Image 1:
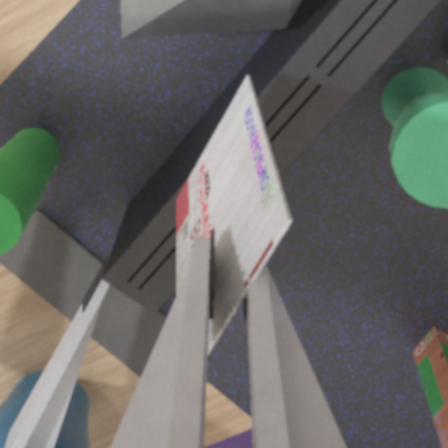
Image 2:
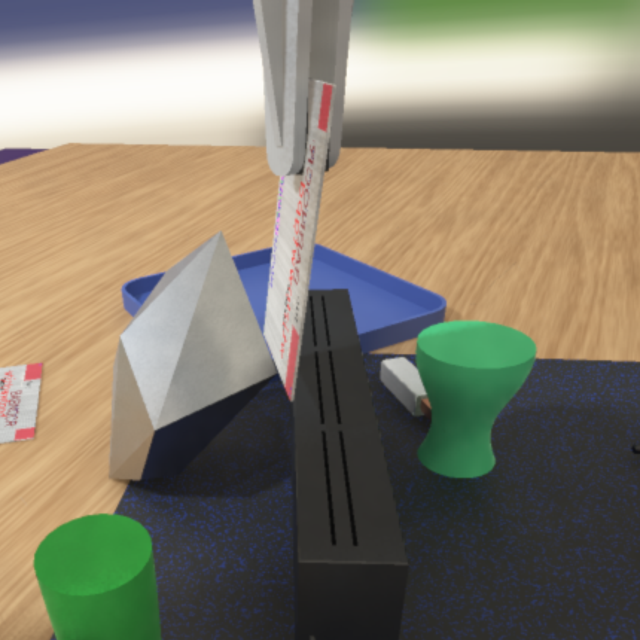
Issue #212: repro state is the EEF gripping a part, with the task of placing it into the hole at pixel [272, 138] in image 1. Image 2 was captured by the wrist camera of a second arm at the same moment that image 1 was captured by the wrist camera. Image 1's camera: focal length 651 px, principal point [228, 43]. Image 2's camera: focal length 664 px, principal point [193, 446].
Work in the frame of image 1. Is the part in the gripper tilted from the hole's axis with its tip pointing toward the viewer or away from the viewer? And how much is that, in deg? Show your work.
If it were straight, the part would be seen about 26° from end-on
It's seen about 27° from end-on
Its rear end leans 27 - 26 = 1° away from the viewer, so its tip points toward the viewer
So: 1° toward
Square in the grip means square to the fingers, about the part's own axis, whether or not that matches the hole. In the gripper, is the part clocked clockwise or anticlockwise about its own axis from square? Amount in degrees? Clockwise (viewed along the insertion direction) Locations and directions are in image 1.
28° clockwise
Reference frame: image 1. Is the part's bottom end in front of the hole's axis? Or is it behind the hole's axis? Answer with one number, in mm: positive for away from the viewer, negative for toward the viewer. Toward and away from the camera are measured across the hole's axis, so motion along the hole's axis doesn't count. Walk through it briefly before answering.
Image 1: tip at [211, 139], hole at [272, 138]
Image 2: tip at [276, 364], hole at [334, 383]
Let g be the gap along the axis, d the offset away from image 1's camera, and s the offset to the right in image 1
s ≈ -21.8 mm
In image 1 it looks -0.8 mm out along the axis: 0.43 g + 0.9 d + 0.09 s = -0.8
In image 2 it looks 6.0 mm out along the axis: 0.88 g - 0.36 d + 0.31 s = 6.0
Solving: g = 12.6 mm, d = -4.7 mm
So: -4.7
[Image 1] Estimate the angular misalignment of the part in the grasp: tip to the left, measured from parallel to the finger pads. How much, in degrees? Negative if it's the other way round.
4
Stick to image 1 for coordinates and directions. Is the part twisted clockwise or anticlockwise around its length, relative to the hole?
anticlockwise
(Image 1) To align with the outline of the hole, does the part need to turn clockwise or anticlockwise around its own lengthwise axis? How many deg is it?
10° clockwise
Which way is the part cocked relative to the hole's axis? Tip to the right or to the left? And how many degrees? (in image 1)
7° left
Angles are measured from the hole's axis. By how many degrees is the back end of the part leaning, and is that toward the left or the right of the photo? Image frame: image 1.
7°, toward the right.
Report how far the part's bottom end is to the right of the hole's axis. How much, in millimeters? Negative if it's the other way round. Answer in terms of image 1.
-21.8
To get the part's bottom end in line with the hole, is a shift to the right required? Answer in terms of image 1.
yes
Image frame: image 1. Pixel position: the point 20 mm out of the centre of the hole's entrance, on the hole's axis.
[274, 163]
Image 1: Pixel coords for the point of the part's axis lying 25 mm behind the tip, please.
[216, 175]
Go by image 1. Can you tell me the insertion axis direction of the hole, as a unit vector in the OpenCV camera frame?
[0.04, -0.29, 0.96]
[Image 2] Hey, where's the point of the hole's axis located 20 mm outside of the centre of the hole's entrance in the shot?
[336, 332]
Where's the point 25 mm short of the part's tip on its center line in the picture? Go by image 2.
[285, 293]
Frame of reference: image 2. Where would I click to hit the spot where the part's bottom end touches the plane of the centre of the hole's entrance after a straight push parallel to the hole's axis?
[277, 397]
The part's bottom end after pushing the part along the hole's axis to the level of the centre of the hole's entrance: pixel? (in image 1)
[214, 124]
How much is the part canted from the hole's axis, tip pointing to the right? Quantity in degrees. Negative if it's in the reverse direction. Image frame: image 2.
-6
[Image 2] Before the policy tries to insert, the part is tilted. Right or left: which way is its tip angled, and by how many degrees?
Left, 6 degrees
